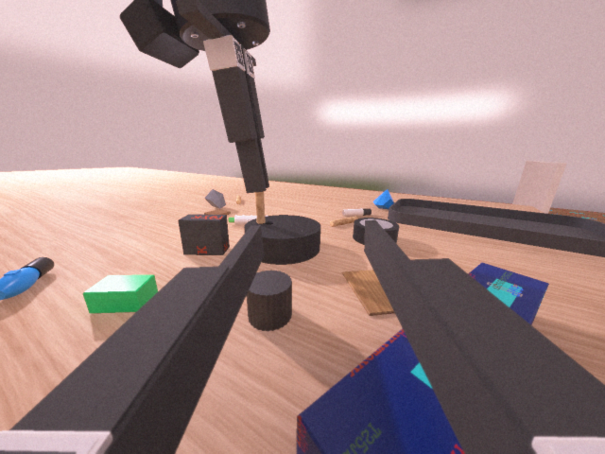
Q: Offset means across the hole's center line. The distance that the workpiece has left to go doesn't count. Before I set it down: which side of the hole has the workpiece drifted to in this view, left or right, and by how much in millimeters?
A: Left, 8 millimeters

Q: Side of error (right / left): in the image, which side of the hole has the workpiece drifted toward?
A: Left

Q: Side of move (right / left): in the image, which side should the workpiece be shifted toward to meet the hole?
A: Right
